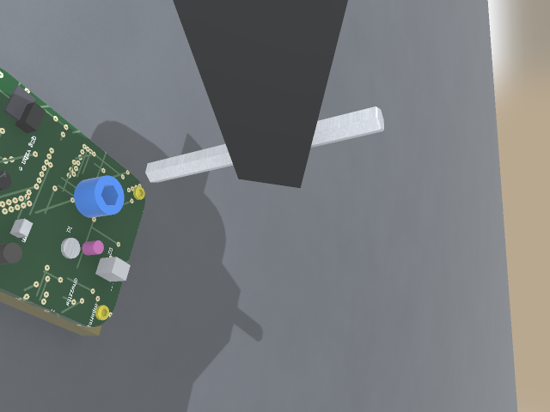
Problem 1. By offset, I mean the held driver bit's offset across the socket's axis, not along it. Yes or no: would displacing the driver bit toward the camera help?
Yes
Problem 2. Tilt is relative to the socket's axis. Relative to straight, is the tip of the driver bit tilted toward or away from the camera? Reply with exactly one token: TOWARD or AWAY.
TOWARD
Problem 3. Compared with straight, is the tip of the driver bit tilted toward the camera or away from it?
The tip is tilted 2° toward the camera.
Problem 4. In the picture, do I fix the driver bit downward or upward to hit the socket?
Fix it downward in the picture.
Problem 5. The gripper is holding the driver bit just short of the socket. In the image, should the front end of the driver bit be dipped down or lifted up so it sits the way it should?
up
